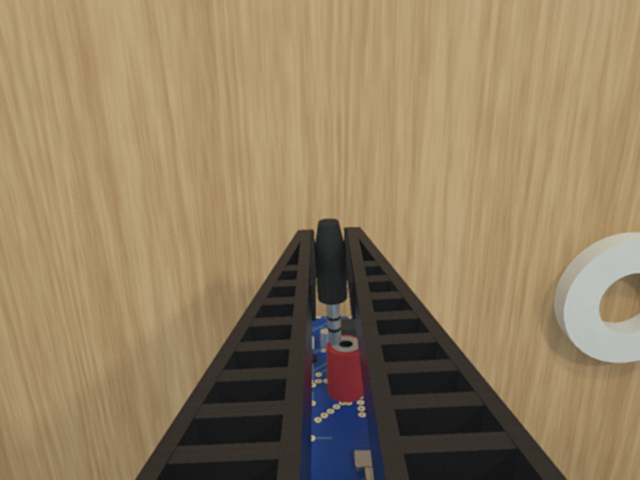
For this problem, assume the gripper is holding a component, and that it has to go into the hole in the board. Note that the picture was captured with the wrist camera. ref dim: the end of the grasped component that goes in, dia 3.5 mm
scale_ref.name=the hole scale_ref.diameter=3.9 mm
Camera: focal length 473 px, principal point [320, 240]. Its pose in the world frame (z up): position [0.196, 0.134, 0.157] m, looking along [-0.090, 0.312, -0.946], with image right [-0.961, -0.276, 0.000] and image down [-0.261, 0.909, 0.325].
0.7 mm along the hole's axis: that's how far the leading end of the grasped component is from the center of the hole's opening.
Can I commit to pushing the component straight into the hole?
No. Swing the component's tail end 4° away from the camera, pivoting on its tip. Move the component 2.9 mm right. Then push it straight in.
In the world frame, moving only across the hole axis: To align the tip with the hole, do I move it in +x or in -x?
-x
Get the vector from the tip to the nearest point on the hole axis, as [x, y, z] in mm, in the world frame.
[-2.8, -0.9, -0.2]
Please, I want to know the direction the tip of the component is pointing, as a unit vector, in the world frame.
[-0.33, 0.94, -0.07]
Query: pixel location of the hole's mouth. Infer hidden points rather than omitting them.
[345, 344]
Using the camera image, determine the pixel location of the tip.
[335, 342]
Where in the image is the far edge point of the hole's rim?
[345, 340]
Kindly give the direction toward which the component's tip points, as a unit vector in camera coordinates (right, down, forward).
[0.06, 0.92, 0.39]
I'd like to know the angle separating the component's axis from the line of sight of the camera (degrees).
55°
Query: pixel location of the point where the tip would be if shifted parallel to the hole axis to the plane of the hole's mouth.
[335, 344]
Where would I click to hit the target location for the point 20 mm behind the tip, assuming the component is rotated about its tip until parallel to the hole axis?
[334, 274]
